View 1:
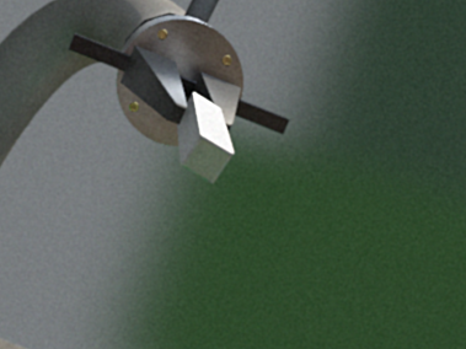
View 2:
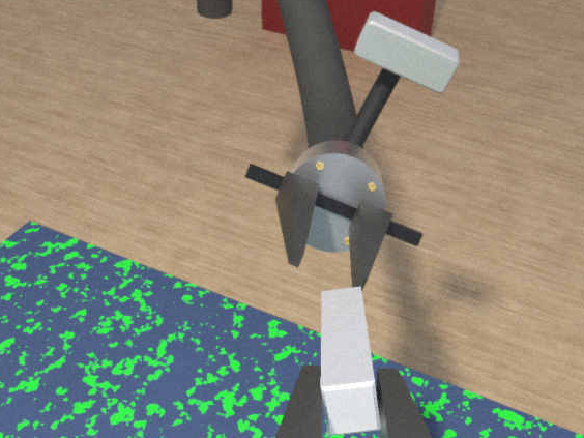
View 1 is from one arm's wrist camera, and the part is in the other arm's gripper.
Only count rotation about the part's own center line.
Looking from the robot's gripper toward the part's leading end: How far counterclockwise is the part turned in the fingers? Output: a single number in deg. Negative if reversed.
9.9
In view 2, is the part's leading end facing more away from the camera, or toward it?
away
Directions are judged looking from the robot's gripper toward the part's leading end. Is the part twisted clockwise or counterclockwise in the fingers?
counterclockwise
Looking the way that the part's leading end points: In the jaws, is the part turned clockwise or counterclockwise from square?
counterclockwise
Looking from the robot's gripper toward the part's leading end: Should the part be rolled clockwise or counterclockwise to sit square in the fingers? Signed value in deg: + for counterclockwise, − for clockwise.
-9.9
